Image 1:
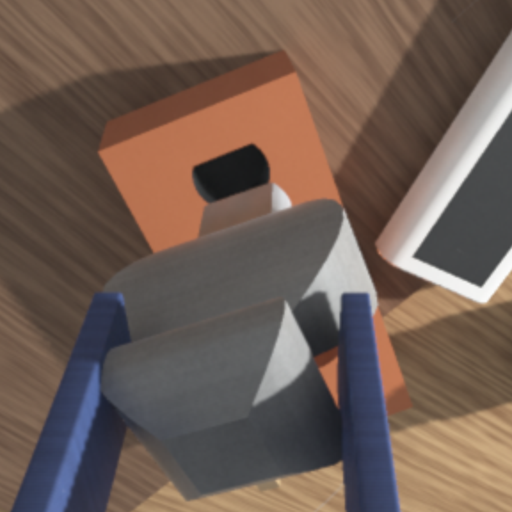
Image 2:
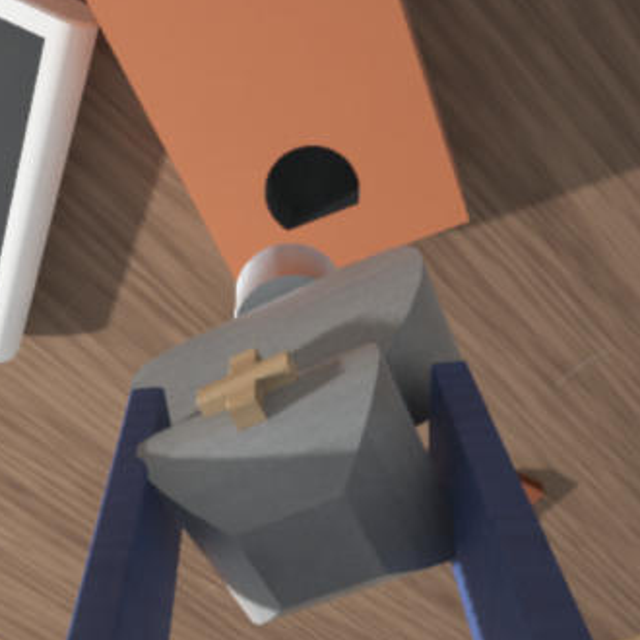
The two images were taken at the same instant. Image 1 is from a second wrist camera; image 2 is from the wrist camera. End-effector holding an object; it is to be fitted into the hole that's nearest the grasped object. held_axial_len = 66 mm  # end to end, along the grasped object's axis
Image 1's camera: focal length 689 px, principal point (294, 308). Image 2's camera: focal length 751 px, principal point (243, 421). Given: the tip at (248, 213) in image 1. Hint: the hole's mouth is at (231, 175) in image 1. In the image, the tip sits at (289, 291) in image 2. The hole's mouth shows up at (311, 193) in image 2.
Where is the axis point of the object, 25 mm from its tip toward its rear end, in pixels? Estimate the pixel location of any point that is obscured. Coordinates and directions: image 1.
(241, 282)
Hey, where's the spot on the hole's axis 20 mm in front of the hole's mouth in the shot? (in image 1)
(236, 208)
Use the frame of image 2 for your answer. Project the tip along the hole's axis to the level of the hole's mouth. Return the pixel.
(303, 213)
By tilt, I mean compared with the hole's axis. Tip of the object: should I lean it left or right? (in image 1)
Left.
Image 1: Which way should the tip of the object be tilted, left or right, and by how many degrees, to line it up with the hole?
Left, 8 degrees
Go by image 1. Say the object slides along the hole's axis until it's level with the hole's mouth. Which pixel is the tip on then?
(239, 158)
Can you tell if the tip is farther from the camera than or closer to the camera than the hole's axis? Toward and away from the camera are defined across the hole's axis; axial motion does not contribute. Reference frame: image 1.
Closer
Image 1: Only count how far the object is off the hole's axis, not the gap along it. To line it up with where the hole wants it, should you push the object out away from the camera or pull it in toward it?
Push out
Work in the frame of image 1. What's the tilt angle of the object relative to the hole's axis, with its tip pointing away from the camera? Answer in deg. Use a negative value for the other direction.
-4
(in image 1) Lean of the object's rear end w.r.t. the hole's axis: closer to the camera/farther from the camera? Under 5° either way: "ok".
ok
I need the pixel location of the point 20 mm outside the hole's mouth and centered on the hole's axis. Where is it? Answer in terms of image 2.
(304, 236)
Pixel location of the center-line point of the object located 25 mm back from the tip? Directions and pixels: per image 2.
(295, 362)
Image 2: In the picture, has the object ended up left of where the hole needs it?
Yes
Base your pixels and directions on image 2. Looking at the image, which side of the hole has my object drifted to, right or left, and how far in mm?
Left, 1 mm
